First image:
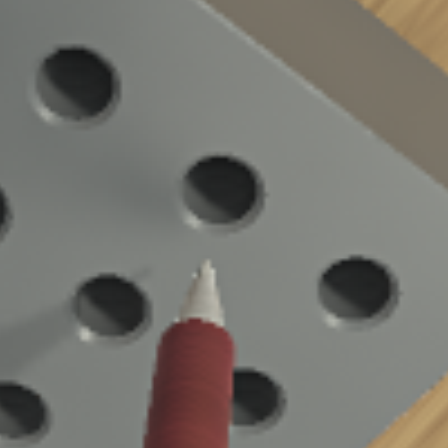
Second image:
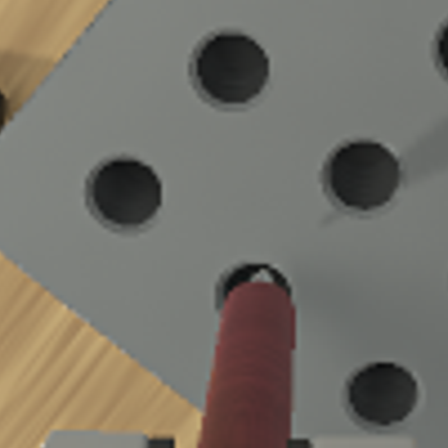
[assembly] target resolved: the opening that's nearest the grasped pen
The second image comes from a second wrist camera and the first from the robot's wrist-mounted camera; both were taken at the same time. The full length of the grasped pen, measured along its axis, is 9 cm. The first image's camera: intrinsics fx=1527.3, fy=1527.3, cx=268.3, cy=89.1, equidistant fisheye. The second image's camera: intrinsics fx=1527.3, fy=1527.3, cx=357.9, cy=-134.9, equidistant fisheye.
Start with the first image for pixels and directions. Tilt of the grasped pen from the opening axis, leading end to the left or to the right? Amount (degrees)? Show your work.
Leading end at (206, 263)
30 mm back along its center line: (188, 421)
If it were straight, that would be at (196, 413)
The difference has a component of 7.4 px to the left
At about 9.7 px/mm, that's 7.4 / 9.7 = 0.8 mm
Its tail end leans asin(0.8 / 30) = 2° that way, so its leading end points to the right
=> 2 degrees right
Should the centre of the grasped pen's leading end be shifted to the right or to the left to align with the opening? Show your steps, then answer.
Leading end at (206, 263), opening at (218, 194)
Gap along the axis ≈ 6.2 mm
Pushed straight in, it lands at (208, 237)
Its miss has a component of 8.0 px to the left
Scale that way ≈ 8.18 px/mm
Offset = 8.0 / 8.18 = 1.0 mm
=> right
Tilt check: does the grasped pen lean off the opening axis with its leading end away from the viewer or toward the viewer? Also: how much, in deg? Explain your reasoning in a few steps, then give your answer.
If it were straight, the grasped pen would be seen about 31° from end-on
It's seen about 34° from end-on
Its tail end leans 34 - 31 = 3° away from the viewer, so its leading end points toward the viewer
=> 3 degrees toward
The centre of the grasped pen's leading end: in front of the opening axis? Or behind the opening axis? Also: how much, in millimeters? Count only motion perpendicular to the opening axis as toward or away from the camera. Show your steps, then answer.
The first image: leading end at (206, 263), opening at (218, 194)
The second image: leading end at (263, 272), opening at (256, 298)
Let g be the gap along the axis, d the offset away from the first image's camera, and s the offset to the right in the first image
s ≈ -1.0 mm
In the first image it looks 8.3 mm out along the axis: 0.48 g + 0.88 d = 8.3
In the second image it looks -3.5 mm out along the axis: 0.35 g - 0.93 d + 0.11 s = -3.5
Solving: g = 6.3 mm, d = 6.0 mm
=> 6.0 mm behind
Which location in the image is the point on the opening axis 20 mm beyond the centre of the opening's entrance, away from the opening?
(213, 281)
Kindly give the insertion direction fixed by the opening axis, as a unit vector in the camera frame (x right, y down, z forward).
[0.00, -0.42, 0.91]
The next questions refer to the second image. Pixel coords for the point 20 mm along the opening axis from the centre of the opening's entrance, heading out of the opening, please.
(245, 355)
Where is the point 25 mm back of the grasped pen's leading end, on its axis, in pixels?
(256, 336)
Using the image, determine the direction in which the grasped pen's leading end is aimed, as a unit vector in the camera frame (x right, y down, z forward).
[-0.03, -0.03, 1.00]
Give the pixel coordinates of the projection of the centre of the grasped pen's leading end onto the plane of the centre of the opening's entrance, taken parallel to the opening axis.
(266, 256)
